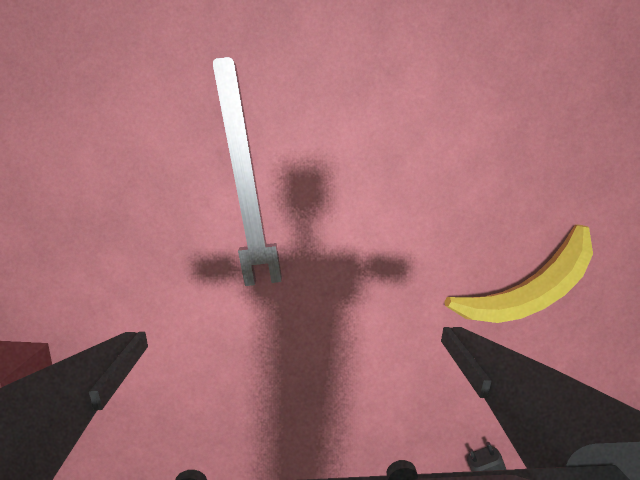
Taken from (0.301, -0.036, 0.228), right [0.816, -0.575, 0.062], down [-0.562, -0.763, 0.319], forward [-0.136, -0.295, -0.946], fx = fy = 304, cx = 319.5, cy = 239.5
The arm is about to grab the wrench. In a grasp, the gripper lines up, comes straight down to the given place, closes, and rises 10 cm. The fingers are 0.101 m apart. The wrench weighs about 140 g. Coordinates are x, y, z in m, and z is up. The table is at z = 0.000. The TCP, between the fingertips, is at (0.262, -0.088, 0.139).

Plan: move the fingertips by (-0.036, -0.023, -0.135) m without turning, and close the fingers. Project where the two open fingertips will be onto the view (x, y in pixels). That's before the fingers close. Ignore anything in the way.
(216, 274) and (343, 274)

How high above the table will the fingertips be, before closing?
0.004 m

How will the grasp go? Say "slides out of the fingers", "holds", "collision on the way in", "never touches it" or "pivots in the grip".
holds

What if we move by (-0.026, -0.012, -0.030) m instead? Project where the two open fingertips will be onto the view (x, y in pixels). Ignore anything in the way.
(156, 346) and (377, 342)

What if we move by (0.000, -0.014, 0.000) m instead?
(177, 365) and (458, 359)
